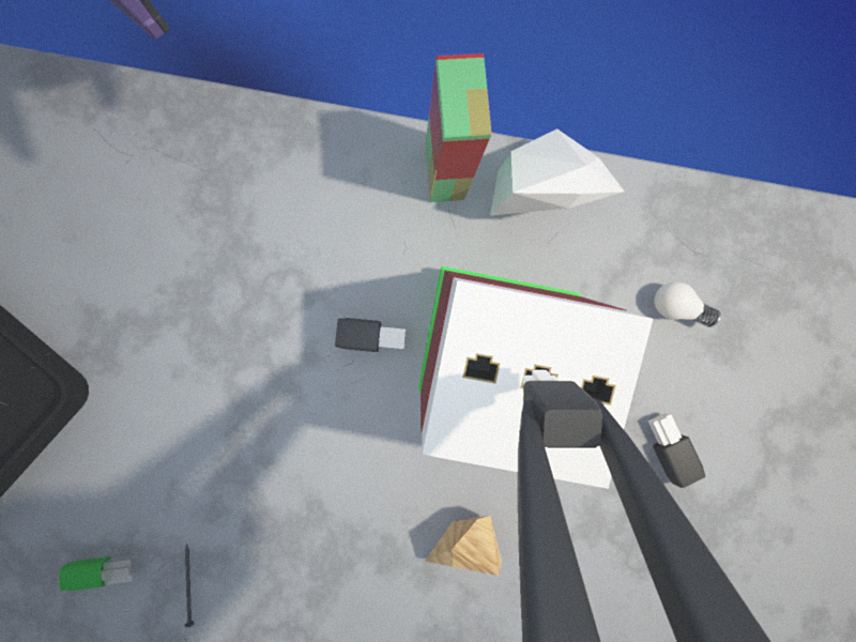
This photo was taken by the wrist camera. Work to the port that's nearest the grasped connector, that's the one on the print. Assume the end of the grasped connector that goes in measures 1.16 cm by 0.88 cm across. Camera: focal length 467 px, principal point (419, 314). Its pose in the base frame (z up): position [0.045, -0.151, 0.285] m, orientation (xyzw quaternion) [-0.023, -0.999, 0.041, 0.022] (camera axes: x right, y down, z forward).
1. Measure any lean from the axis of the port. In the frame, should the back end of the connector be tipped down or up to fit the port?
up
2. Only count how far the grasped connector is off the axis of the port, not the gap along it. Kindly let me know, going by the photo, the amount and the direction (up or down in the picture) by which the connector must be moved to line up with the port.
Down, 2 mm
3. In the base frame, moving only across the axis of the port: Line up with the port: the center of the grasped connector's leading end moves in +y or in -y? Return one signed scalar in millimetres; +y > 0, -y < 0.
3
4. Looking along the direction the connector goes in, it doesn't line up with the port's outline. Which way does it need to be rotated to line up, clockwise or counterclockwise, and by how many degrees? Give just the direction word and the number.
clockwise 11
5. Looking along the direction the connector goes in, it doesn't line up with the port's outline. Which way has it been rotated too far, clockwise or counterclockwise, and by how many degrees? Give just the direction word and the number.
counterclockwise 11
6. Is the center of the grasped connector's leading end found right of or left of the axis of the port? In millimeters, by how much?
4 mm left
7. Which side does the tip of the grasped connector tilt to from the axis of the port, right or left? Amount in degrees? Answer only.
0°
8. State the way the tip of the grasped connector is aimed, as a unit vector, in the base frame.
[-0.05, -0.26, -0.96]
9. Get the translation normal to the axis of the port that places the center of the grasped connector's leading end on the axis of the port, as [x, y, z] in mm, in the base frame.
[-3.5, 2.6, -0.4]
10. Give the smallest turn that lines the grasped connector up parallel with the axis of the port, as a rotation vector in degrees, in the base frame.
[3, 0, 0]
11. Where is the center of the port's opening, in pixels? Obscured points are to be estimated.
(539, 381)
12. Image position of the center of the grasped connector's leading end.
(538, 384)
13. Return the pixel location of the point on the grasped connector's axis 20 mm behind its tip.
(553, 403)
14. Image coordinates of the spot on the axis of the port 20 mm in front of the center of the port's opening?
(553, 396)
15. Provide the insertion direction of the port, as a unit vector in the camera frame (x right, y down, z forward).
[0.00, -0.14, 0.99]
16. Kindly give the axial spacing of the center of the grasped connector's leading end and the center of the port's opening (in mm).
12
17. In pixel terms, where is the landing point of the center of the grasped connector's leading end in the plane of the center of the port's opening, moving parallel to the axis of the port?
(530, 375)
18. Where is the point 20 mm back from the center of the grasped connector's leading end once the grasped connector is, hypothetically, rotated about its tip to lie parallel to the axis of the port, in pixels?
(553, 401)
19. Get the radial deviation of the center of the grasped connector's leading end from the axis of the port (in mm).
4
